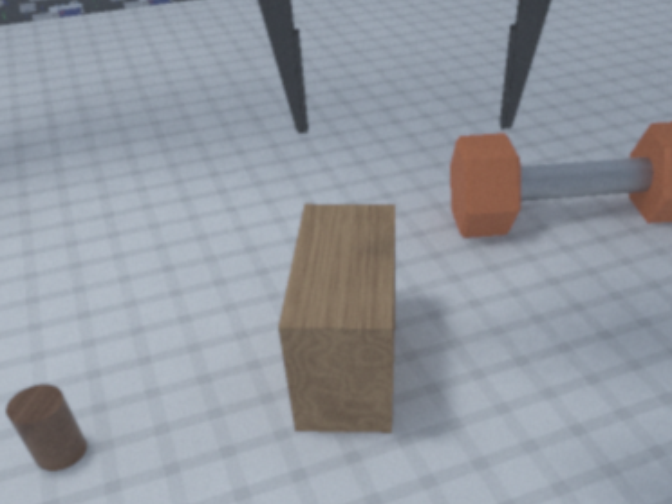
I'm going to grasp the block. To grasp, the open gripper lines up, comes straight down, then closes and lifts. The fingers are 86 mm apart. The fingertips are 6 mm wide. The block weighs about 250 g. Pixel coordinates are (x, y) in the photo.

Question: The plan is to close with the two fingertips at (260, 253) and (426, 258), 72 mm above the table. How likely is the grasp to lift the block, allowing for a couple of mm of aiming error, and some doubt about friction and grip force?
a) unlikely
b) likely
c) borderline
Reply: c
